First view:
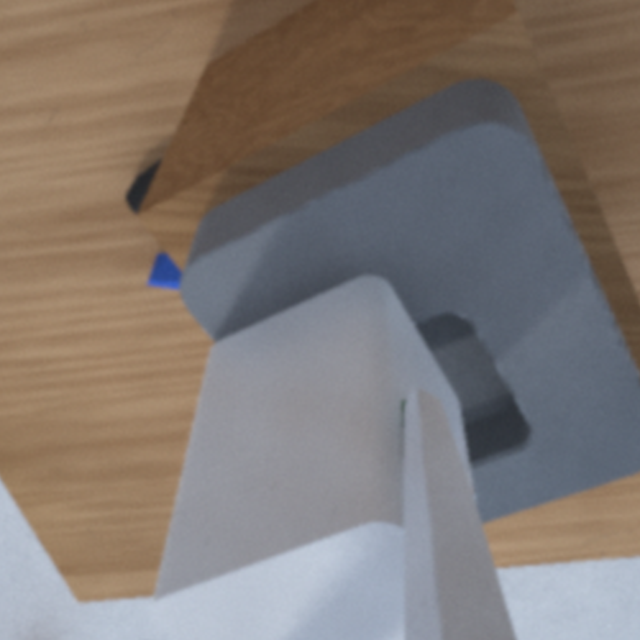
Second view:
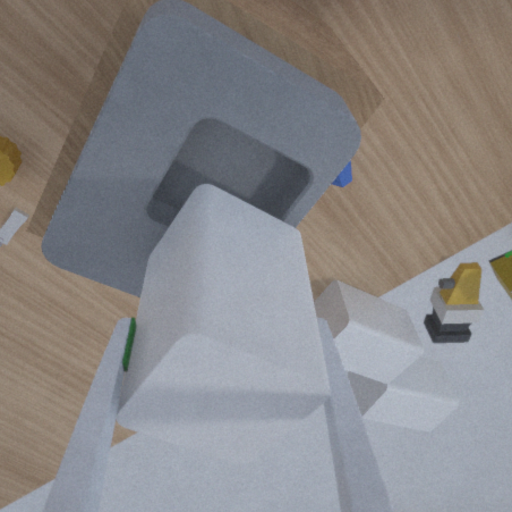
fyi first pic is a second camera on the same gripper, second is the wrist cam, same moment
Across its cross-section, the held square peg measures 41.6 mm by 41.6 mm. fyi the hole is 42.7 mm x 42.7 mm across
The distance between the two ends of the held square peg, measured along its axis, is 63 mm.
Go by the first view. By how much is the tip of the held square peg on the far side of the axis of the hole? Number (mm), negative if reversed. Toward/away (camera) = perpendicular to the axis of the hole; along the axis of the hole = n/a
-11.9

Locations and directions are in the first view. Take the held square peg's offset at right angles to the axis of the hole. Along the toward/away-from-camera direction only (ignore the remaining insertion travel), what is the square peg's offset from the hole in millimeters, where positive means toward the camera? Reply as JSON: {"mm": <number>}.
{"mm": 11.9}

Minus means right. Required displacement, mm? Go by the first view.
-16.6 mm

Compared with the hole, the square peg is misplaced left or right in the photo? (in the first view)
Left

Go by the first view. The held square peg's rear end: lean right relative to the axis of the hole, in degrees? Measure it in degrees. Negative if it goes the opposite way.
1.6

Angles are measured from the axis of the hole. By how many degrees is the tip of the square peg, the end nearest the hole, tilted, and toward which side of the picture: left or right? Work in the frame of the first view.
1.6° to the left

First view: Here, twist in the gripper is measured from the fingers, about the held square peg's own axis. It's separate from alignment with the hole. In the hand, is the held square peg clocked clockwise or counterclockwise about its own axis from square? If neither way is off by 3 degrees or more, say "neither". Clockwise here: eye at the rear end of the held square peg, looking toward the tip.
Clockwise

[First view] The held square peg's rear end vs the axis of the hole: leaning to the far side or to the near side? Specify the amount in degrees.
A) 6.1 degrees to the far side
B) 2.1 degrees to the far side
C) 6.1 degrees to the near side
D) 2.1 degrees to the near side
D

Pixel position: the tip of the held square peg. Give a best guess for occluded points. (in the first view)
[336, 381]

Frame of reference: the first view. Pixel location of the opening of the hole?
[413, 414]

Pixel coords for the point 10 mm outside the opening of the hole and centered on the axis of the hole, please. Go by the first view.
[414, 446]

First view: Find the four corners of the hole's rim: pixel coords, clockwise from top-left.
[281, 384], [460, 309], [538, 442], [374, 500]

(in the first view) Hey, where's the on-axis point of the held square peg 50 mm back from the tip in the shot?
[333, 573]

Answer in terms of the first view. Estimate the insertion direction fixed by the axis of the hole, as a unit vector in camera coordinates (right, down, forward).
[0.03, -0.62, 0.78]

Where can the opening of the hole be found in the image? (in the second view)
[227, 196]

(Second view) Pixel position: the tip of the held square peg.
[223, 249]

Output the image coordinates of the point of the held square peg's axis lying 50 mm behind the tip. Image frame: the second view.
[221, 365]

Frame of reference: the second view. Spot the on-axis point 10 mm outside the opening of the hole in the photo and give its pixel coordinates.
[228, 213]

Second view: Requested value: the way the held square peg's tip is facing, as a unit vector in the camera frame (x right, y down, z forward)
[0.00, -0.59, 0.81]

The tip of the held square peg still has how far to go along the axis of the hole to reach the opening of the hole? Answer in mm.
2.8 mm

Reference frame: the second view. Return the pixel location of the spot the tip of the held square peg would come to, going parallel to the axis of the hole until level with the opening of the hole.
[223, 244]

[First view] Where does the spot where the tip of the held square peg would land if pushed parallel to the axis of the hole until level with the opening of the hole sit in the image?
[337, 373]

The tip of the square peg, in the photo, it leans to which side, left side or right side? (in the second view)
right

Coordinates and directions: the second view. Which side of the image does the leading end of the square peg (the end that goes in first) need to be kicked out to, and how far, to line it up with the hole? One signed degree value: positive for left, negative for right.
2.6°
